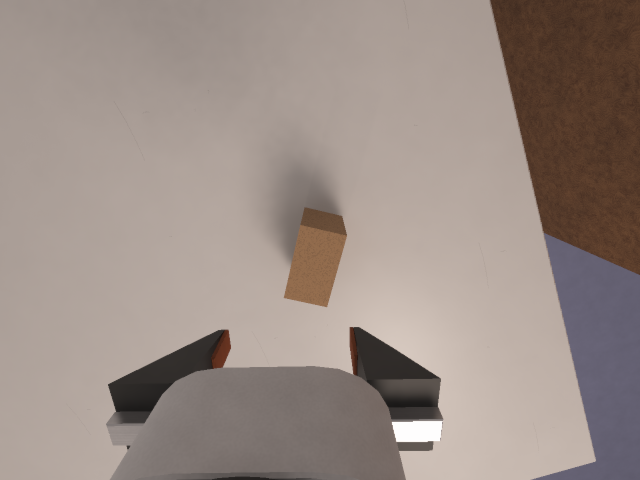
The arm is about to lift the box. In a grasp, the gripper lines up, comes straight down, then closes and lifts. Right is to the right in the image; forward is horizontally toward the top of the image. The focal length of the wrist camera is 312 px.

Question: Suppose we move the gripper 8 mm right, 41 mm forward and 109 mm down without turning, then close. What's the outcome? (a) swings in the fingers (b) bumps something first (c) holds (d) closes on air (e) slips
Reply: e

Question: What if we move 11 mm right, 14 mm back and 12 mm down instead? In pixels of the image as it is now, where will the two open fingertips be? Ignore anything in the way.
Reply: [258, 347] and [366, 345]

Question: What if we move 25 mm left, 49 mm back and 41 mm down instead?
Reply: [217, 361] and [306, 360]

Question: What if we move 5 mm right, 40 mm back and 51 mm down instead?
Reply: [262, 342] and [348, 340]

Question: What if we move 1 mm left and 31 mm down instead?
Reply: [243, 306] and [343, 304]

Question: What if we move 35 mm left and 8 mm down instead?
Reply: [168, 328] and [281, 326]

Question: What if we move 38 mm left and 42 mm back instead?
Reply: [169, 402] and [278, 400]

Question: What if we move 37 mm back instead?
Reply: [236, 395] and [347, 393]
